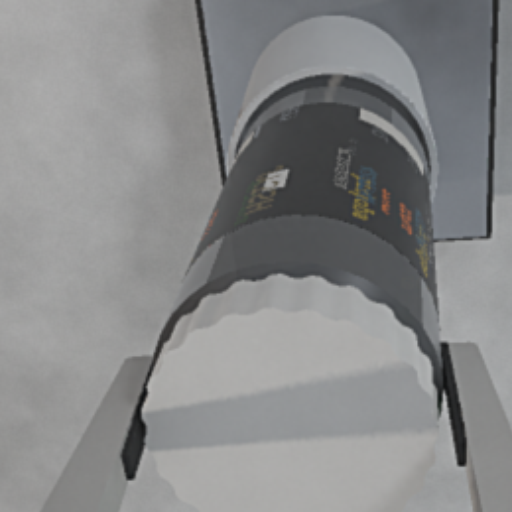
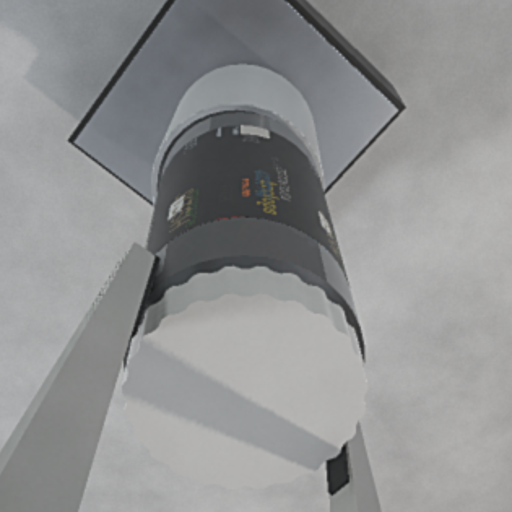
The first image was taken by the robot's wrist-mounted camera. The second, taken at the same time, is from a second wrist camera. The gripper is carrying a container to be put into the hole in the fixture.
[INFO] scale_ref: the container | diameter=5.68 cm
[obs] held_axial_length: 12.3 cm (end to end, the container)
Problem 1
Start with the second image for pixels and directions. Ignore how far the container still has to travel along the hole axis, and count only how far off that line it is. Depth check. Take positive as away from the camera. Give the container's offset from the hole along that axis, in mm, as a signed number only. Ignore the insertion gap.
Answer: -1.3
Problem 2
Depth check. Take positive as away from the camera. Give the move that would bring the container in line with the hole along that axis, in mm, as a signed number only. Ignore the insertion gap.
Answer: +1.3
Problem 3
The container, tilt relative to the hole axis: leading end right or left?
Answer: Left
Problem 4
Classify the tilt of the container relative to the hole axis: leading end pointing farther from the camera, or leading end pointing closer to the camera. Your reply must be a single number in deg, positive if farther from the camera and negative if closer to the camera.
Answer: -1
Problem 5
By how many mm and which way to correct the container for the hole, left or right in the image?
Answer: 0.9 mm left
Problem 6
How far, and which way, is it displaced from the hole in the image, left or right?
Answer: 0.9 mm right
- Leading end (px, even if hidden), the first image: (332, 181)
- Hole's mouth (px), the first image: (332, 174)
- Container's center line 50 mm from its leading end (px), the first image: (320, 257)
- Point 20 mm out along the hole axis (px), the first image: (331, 200)
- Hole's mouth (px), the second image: (238, 192)
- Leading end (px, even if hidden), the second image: (240, 191)
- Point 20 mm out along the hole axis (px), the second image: (235, 213)
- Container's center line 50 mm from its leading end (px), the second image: (242, 252)
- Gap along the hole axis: 1.6 mm
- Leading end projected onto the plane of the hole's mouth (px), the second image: (241, 189)
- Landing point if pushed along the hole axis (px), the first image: (332, 179)
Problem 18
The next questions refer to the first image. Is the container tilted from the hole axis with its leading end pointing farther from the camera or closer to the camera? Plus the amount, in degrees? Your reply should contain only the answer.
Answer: Closer, 1°
